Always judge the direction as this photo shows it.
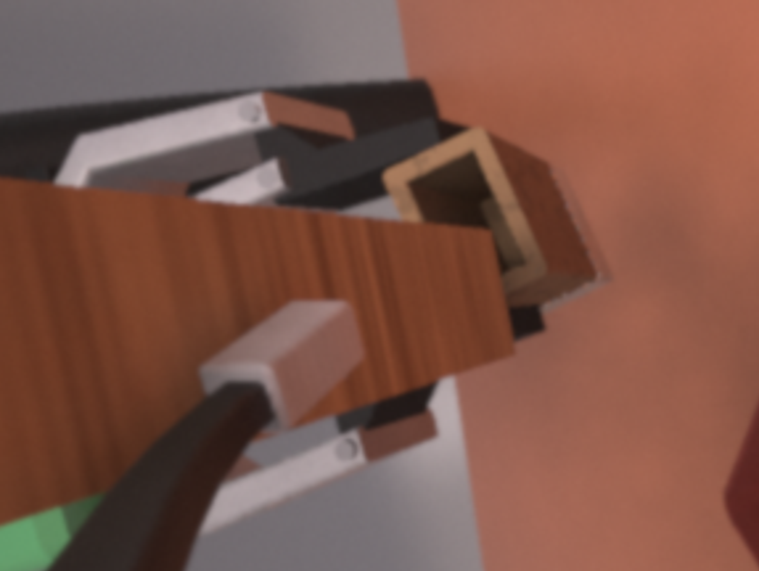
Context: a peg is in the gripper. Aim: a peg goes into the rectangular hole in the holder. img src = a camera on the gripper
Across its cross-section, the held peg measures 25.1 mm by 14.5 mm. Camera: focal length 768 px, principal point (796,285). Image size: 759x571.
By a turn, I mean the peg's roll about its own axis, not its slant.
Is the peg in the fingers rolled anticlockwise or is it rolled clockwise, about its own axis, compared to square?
Anticlockwise
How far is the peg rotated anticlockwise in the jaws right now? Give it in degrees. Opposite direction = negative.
10.2
